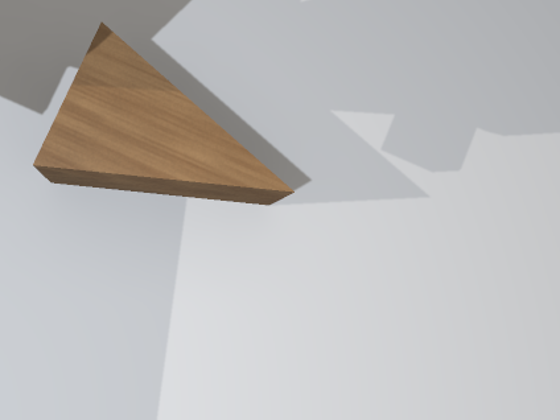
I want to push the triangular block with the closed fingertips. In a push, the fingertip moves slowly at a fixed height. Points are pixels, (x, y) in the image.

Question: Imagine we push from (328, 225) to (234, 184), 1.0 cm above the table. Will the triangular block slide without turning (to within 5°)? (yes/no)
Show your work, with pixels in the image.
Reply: In the image, it goes mostly left.
The center of mass is at (142, 138). Projected to the push's height, it's at (142, 143).
The push's line passes through the center of mass.
Pushing left, through the center of mass, slides it with almost no turn.
Answer: yes
